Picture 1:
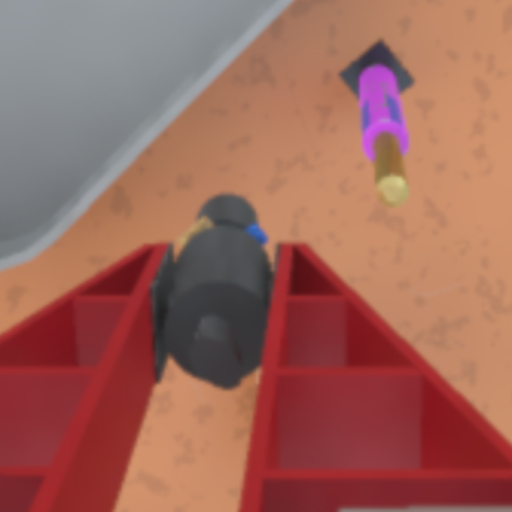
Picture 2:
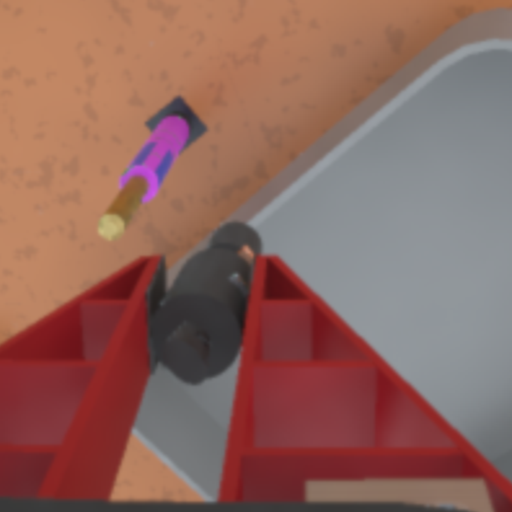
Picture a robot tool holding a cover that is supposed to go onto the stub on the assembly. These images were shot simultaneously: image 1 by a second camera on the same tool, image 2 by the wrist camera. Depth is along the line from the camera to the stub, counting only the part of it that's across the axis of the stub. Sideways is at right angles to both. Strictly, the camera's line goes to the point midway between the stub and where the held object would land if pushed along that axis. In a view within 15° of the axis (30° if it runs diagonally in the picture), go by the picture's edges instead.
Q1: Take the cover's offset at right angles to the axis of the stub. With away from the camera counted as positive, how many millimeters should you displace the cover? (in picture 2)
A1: 12 mm
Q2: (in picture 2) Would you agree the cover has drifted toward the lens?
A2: Yes
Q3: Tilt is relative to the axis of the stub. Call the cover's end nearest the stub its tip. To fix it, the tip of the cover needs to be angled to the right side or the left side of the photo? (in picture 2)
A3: It needs to be angled to the left side.
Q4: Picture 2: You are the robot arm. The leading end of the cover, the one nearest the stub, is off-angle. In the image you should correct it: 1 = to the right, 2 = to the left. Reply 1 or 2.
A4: 2
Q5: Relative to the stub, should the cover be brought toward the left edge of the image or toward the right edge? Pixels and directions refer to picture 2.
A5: It should be brought toward the left edge.
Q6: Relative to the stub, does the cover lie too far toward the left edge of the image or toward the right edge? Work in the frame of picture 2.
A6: It lies too far toward the right edge.
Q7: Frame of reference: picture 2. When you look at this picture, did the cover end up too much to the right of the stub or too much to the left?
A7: right
